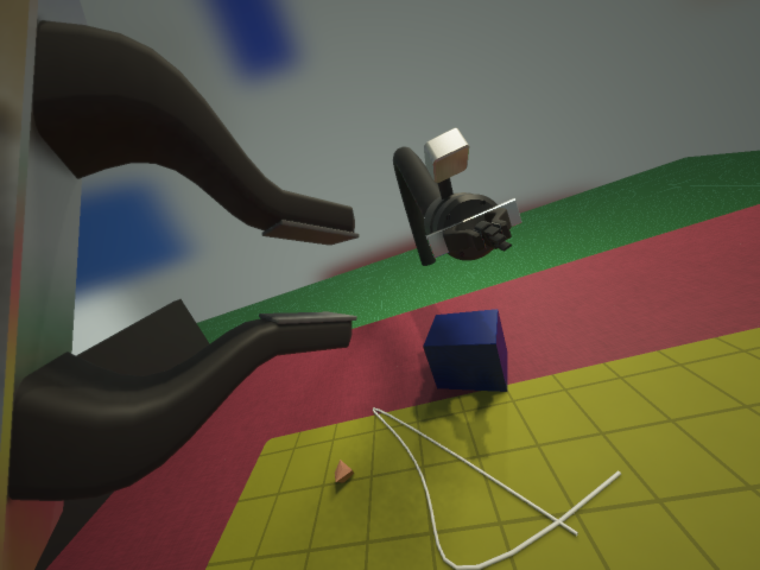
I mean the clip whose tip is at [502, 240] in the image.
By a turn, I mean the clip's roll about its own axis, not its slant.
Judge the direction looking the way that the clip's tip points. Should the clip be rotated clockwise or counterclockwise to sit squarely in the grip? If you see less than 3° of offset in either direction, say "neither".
Counterclockwise
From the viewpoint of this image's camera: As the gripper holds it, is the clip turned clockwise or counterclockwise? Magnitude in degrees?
18° counterclockwise
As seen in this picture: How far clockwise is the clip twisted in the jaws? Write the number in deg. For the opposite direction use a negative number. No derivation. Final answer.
-18
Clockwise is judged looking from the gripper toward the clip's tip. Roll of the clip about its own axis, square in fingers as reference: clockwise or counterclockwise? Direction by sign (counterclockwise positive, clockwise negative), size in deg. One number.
-18
